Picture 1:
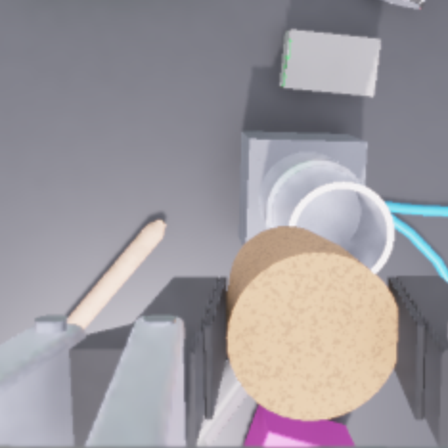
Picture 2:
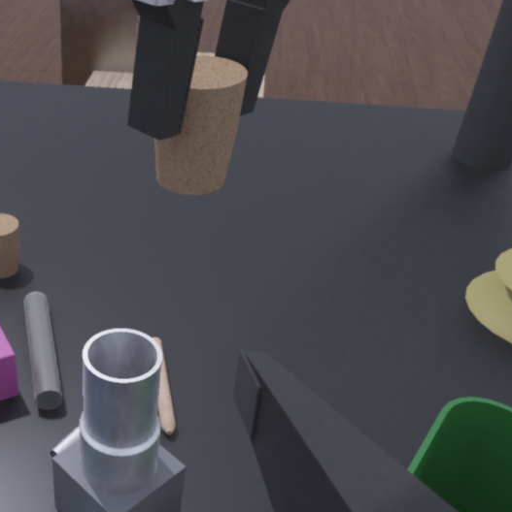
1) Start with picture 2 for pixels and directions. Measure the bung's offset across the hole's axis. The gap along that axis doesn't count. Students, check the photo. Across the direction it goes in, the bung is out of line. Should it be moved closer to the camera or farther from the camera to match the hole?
Closer

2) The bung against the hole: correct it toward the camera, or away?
toward the camera

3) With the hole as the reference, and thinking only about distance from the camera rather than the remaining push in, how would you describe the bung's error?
Further from the camera than the target

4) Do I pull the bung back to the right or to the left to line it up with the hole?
left

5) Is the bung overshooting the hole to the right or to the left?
right
